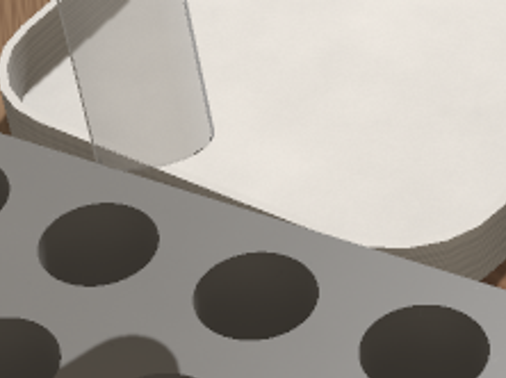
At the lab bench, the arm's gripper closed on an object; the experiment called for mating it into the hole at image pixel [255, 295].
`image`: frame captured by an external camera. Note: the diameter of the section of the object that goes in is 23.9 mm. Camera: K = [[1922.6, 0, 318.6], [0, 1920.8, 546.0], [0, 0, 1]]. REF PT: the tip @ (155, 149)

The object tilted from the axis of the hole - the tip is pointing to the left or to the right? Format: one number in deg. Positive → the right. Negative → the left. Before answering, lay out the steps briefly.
Tip at (155, 149)
20 mm back along its center line: (133, 49)
If it were straight, that would be at (141, 65)
The difference has a component of 6.4 px to the left
At about 5.3 px/mm, that's 6.4 / 5.3 = 1.2 mm
Its top leans asin(1.2 / 20) = 3° that way, so its tip points to the right
Final answer: 3
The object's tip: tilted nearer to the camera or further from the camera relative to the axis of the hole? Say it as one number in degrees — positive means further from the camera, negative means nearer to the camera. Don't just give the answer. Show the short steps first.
If it were straight, the object would be seen about 51° from end-on
It's seen about 71° from end-on
Its top leans 71 - 51 = 20° further from the camera, so its tip points nearer to the camera
Final answer: -20
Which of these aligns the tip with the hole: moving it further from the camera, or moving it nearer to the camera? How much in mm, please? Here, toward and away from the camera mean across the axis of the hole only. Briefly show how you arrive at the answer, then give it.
Tip at (155, 149), hole at (255, 295)
Gap along the axis ≈ 38.2 mm
Pushed straight in, it lands at (180, 291)
Its miss has a component of 15.1 px further from the camera
Scale that way ≈ 3.28 px/mm
Offset = 15.1 / 3.28 = 4.6 mm
Final answer: nearer, 4.6 mm
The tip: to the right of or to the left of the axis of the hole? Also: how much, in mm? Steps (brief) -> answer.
Tip at (155, 149), hole at (255, 295)
Gap along the axis ≈ 38.2 mm
Pushed straight in, it lands at (180, 291)
Its miss has a component of 74.0 px to the left
Scale that way ≈ 4.75 px/mm
Offset = 74.0 / 4.75 = 15.6 mm
Final answer: left, 15.6 mm
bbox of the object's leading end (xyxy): [102, 128, 209, 170]
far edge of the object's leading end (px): (155, 131)
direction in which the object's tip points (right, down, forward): [0.17, 0.84, 0.52]
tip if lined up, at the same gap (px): (237, 152)
